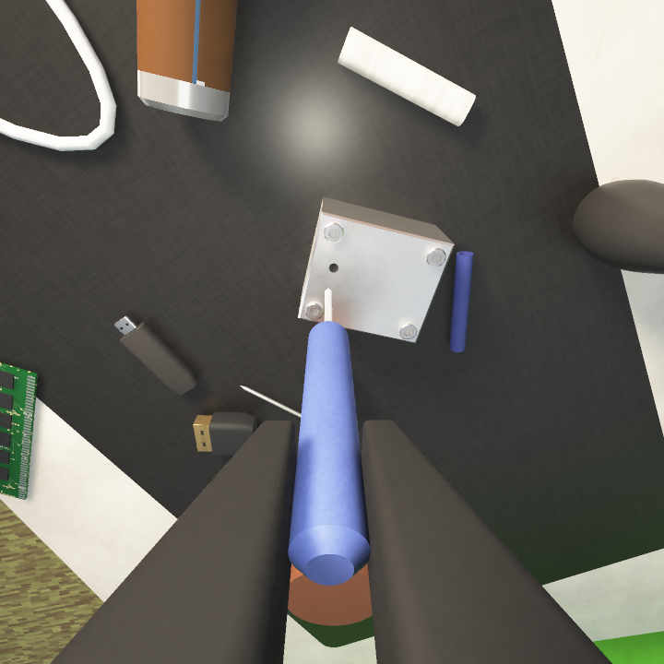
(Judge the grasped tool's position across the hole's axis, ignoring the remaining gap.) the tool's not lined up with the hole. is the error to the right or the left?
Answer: to the left

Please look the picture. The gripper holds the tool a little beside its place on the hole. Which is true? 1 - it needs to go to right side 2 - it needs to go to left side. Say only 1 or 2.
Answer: 1

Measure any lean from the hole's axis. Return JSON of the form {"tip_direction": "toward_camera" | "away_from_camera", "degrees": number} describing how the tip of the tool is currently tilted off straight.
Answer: {"tip_direction": "away_from_camera", "degrees": 2}

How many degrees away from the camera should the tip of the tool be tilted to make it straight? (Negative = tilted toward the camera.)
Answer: -2°

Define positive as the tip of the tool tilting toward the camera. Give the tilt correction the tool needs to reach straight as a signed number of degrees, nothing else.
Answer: 2
